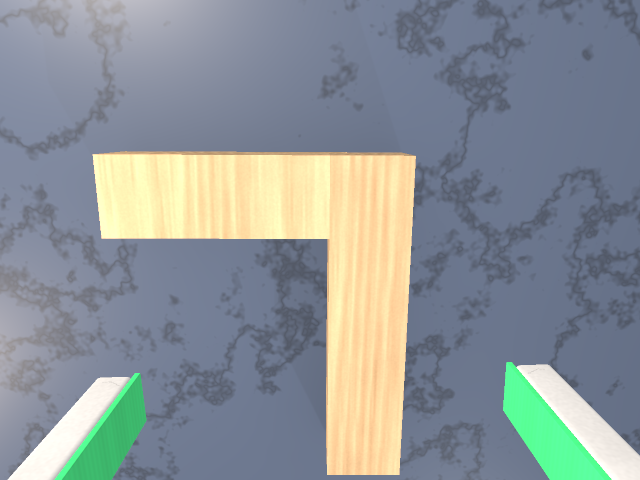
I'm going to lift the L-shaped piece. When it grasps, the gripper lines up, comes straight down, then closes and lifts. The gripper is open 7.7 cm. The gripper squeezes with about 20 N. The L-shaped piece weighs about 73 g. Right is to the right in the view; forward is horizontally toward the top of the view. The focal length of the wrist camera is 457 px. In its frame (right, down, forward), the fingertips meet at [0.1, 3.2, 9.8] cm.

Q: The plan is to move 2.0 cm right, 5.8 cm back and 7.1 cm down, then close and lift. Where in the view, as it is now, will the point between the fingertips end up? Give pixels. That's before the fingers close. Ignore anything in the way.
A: [372, 425]

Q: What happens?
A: It's held firmly, and lifts cleanly.

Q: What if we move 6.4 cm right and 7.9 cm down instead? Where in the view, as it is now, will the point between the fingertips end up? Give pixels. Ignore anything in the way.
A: [487, 277]
